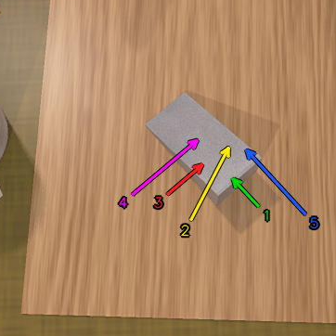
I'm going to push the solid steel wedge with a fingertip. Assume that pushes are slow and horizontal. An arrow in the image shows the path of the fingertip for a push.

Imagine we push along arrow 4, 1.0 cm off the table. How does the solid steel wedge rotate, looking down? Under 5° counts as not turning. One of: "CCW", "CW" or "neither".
CW
